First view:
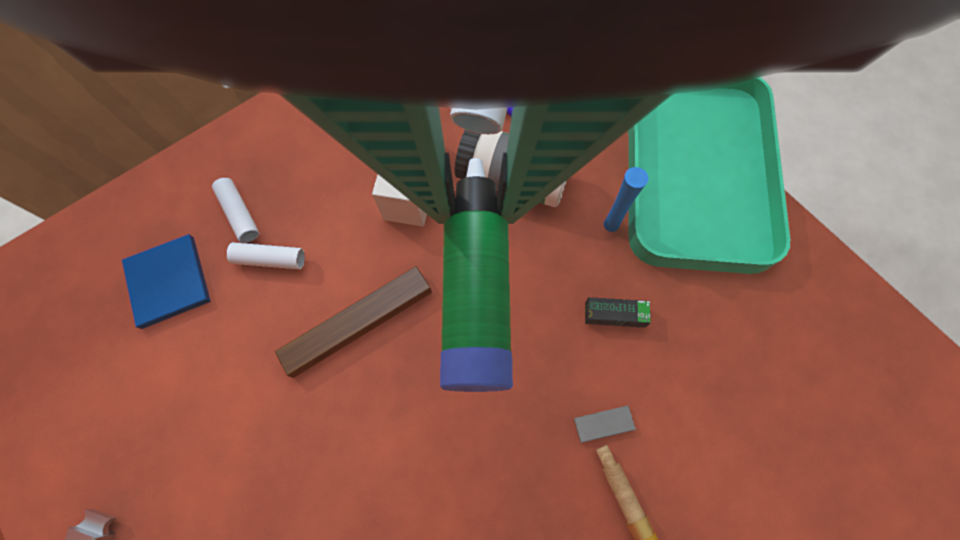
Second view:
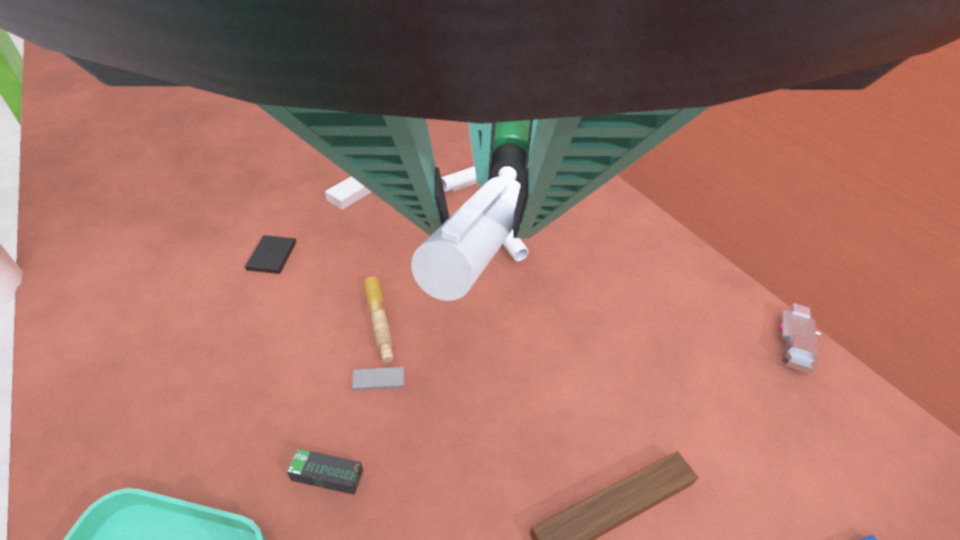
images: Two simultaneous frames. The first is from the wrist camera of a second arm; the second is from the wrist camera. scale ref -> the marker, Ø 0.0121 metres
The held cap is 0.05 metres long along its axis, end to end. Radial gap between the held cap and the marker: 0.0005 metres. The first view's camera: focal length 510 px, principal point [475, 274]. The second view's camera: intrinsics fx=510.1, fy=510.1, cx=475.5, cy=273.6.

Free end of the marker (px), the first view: [475, 161]
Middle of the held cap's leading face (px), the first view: [475, 124]
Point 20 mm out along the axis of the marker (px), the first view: [475, 100]
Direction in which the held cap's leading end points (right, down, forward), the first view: [-0.23, 0.97, -0.06]
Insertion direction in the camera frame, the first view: [0.00, 0.95, -0.30]
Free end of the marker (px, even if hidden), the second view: [505, 186]
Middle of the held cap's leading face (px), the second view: [503, 200]
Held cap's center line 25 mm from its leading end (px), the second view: [477, 230]
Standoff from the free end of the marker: 11 mm
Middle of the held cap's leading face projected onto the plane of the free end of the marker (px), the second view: [506, 181]
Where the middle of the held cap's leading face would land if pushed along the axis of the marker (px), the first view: [475, 157]
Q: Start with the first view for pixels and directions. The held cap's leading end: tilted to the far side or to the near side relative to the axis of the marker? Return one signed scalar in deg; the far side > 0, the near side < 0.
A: 13.8
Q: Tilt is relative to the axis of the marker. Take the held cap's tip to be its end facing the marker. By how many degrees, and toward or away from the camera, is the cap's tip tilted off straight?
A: 13.8 degrees, away from the camera.
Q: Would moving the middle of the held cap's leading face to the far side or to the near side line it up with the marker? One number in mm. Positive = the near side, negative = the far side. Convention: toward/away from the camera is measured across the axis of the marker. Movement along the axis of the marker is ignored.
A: -2
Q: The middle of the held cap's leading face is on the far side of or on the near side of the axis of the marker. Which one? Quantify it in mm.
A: 2 mm to the near side
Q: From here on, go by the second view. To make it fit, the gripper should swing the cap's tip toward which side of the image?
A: Left
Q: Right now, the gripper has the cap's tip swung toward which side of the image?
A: Right
